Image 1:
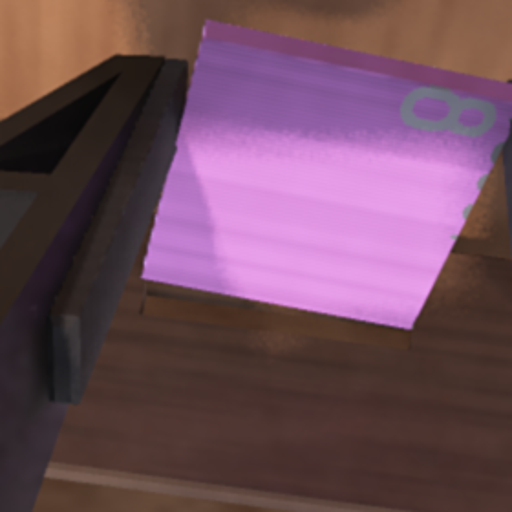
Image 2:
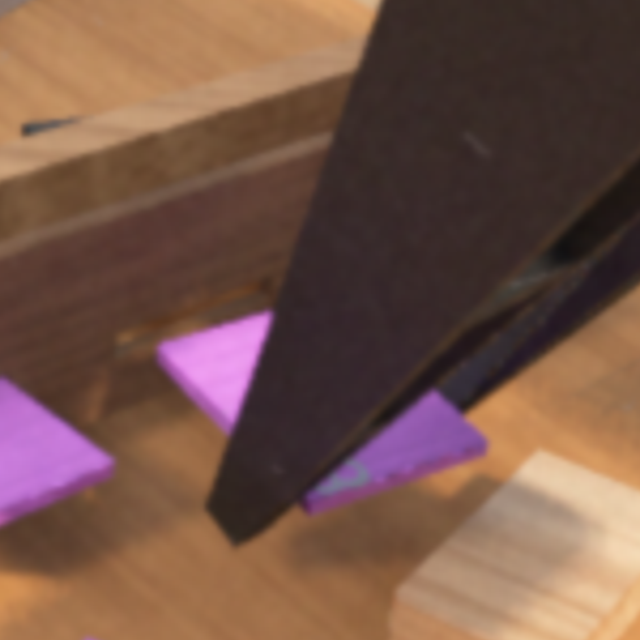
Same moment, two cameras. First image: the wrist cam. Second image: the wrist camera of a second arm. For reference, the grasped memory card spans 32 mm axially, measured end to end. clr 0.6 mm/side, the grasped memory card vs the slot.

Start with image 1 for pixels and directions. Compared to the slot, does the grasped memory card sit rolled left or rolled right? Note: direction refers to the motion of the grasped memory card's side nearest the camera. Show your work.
Across its leading end, its midline runs from (143, 269) to (410, 319)
Matched to the slot, that would run from (144, 264) to (409, 324)
So it's rolled about 2° right
Final answer: right
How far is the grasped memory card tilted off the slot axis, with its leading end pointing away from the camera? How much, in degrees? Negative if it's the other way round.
-2
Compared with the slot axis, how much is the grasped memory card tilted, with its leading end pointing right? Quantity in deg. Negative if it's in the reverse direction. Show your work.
Leading end at (278, 294)
30 mm back along its center line: (359, 79)
If it were straight, that would be at (290, 80)
The difference has a component of 69.3 px right
At about 13.57 px/mm, that's 69.3 / 13.57 = 5.1 mm
Its tail end leans asin(5.1 / 30) = 10° that way, so its leading end points left
Final answer: -10
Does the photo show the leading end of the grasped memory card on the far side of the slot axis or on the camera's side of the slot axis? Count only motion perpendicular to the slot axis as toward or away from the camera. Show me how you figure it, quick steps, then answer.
Image 1: leading end at (278, 294), slot at (276, 316)
Image 2: leading end at (243, 326), slot at (196, 315)
Let g be the gap along the axis, d the offset away from image 1's camera, and s the offset to the right in image 1
s ≈ 0.0 mm
In image 1 it looks 1.8 mm out along the axis: 0.51 g + 0.86 d = 1.8
In image 2 it looks 5.4 mm out along the axis: 0.79 g + 0.44 d - 0.44 s = 5.4
Solving: g = 8.5 mm, d = -2.9 mm
Final answer: camera's side
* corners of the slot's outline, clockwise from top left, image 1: (146, 282), (412, 318), (409, 350), (138, 313)
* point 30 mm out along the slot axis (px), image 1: (287, 119)
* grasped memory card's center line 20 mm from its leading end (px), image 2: (339, 418)
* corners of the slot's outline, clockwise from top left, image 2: (117, 334), (274, 274), (271, 298), (115, 358)
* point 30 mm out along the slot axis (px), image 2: (371, 430)
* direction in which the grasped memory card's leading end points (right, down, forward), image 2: [-0.52, -0.61, 0.60]
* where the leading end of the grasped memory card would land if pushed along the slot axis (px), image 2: (196, 296)
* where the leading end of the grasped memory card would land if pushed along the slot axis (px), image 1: (275, 342)
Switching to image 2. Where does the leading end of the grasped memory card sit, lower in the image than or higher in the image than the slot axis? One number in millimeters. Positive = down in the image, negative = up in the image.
-2.0
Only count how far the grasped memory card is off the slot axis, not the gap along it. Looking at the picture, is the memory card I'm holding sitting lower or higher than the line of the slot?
higher
